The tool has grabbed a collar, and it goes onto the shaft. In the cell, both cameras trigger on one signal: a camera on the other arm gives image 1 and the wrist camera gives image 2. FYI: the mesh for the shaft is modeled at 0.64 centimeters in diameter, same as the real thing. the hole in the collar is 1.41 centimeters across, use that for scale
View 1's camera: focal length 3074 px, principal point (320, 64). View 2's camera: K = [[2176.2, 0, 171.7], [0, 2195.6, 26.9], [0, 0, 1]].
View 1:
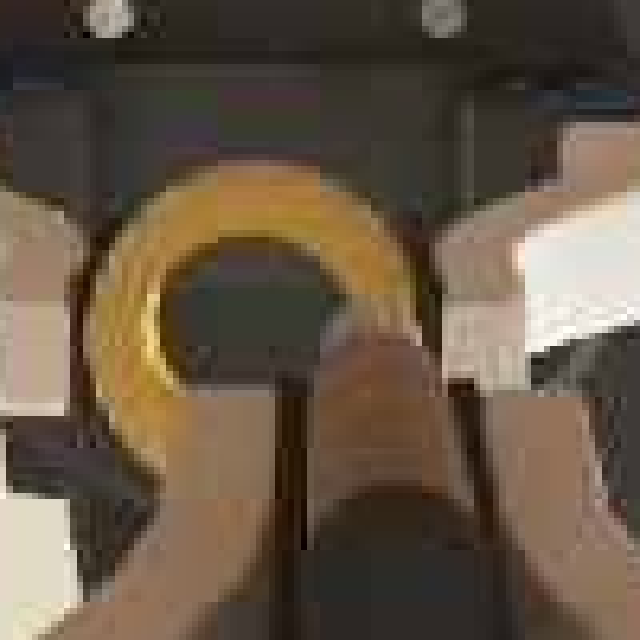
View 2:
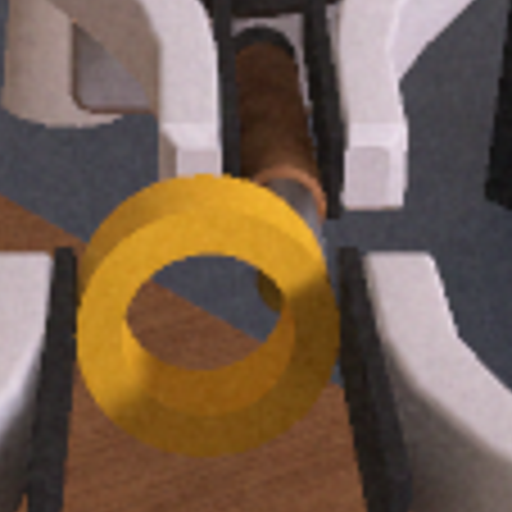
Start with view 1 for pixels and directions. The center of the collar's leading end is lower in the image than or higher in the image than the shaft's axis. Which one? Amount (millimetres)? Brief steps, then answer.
Leading end at (249, 340), shaft at (372, 346)
Gap along the axis ≈ 2.7 mm
Pushed straight on, it lands at (249, 347)
Its miss has a component of 0.5 px down in the image
Scale that way ≈ 15.38 px/mm
Offset = 0.5 / 15.38 = 0.0 mm
So: 0.0 mm
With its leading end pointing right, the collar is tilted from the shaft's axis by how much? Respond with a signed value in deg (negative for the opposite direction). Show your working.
Leading end at (249, 340)
10 mm back along its center line: (258, 315)
If it were straight, that would be at (253, 316)
The difference has a component of 5.7 px right
At about 14.6 px/mm, that's 5.7 / 14.6 = 0.4 mm
Its rear end leans asin(0.4 / 10) = 2° that way, so its leading end points left
So: -2
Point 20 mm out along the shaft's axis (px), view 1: (367, 299)
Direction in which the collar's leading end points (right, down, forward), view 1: [-0.04, 0.08, -1.00]
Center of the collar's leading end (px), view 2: (202, 293)
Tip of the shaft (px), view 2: (293, 281)
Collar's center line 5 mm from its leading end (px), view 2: (205, 316)
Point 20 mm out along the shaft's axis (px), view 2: (308, 379)
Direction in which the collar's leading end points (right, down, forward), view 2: [-0.04, -0.27, 0.96]
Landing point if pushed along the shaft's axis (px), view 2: (201, 281)
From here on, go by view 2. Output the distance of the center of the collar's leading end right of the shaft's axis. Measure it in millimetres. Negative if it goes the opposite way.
-7.9
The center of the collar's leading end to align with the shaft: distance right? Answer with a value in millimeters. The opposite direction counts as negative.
7.9
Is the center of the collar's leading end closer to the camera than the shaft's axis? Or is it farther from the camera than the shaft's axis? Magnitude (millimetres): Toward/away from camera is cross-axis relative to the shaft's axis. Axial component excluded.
0.9 mm closer
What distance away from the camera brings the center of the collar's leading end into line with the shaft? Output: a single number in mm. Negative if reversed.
0.9
